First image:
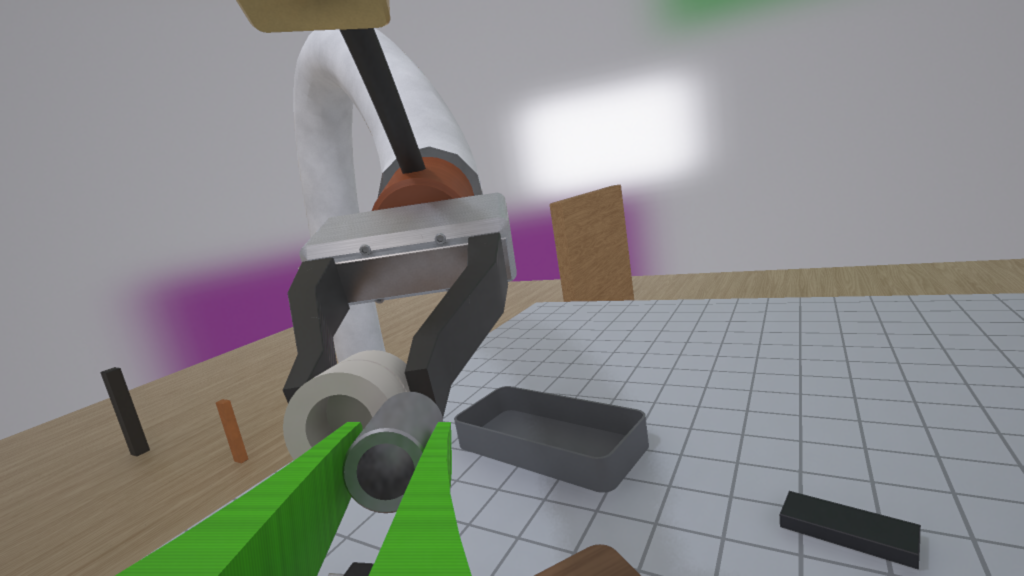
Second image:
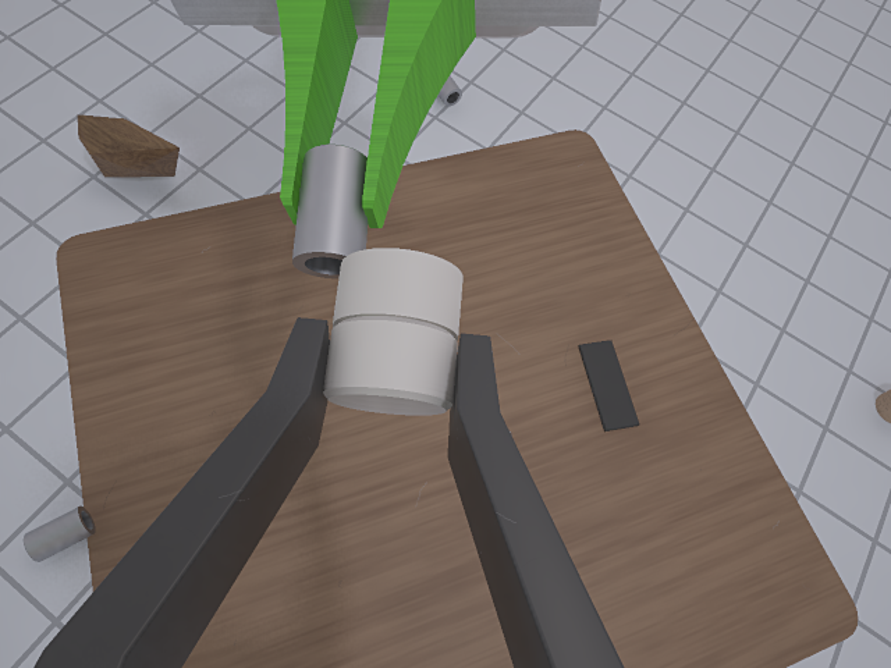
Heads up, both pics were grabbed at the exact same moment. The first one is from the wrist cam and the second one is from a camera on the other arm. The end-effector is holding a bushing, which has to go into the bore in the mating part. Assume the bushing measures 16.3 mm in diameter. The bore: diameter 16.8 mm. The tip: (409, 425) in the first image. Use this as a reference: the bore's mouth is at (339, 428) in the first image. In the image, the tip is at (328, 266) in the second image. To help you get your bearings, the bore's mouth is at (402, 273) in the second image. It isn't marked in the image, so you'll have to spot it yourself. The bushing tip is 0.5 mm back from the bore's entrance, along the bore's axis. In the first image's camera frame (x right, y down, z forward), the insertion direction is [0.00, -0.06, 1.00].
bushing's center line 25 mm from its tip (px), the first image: (387, 468)
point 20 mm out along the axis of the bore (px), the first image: (305, 462)
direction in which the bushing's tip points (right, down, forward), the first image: [-0.05, -0.05, 1.00]
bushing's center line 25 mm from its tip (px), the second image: (337, 169)
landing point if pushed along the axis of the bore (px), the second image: (328, 268)
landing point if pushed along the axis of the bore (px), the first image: (409, 424)

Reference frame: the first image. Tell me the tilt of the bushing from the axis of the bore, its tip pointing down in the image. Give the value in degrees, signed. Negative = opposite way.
0.6

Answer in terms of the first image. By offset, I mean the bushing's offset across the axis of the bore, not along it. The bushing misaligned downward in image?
No

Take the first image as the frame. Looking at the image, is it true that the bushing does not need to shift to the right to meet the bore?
Yes

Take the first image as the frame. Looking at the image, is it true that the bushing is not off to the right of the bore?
No
